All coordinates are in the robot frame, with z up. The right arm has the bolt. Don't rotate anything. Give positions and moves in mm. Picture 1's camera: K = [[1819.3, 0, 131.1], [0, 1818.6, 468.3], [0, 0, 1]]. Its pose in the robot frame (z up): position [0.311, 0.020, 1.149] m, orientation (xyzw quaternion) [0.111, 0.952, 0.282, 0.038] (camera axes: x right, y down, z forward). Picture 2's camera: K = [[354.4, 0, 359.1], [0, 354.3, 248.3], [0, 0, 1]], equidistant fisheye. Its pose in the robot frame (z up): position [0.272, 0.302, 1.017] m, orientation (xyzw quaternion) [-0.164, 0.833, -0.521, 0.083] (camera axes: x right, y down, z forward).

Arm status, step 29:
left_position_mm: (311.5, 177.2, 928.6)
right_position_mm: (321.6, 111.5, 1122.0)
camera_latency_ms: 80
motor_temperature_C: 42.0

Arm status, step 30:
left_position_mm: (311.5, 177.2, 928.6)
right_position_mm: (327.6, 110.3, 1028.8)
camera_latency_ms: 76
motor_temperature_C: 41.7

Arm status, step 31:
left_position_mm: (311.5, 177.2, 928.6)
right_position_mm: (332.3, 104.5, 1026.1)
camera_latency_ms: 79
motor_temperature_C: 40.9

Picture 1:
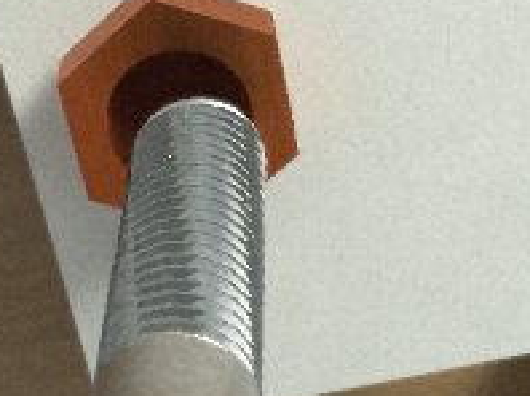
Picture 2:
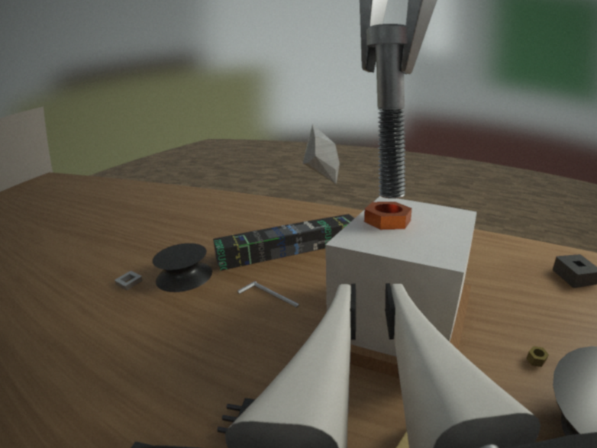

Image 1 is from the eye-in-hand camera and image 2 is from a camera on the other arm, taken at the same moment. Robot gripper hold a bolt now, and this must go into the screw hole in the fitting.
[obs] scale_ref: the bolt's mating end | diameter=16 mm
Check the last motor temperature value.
40.9 C
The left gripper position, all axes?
(311.5, 177.2, 928.6)
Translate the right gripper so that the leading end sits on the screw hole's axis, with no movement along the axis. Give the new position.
(334.2, 103.1, 1026.1)
